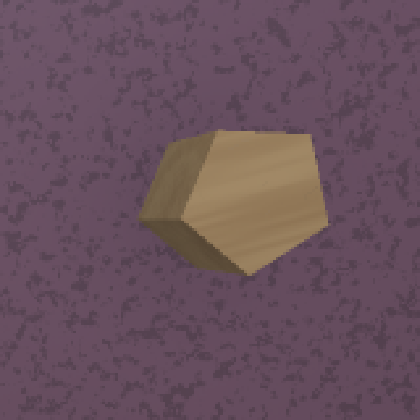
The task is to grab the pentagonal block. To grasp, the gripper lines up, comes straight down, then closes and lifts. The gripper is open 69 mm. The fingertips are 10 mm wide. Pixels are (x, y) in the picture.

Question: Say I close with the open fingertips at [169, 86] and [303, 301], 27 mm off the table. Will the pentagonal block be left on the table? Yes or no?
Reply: No
